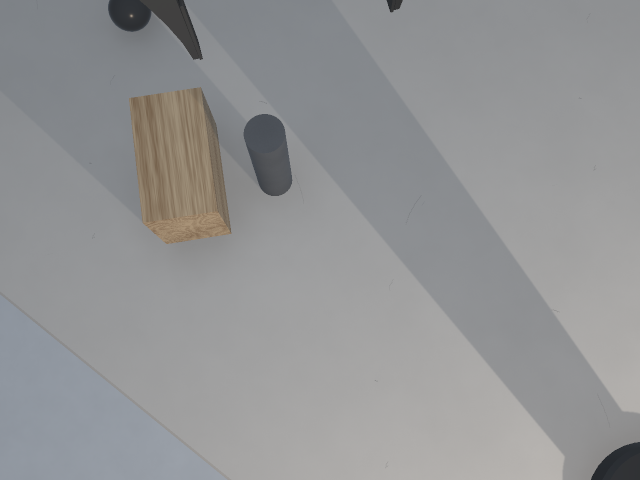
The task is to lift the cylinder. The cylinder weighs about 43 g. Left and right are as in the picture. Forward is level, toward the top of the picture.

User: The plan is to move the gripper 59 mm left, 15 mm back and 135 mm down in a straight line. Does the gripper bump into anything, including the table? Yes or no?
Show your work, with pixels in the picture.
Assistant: Path of the gripper's tip: (294, 26) to (209, 161)
Height above the table: 215 mm to 80 mm
After 133 mm, a finger hits the cylinder at (284, 139).
Answer: Yes
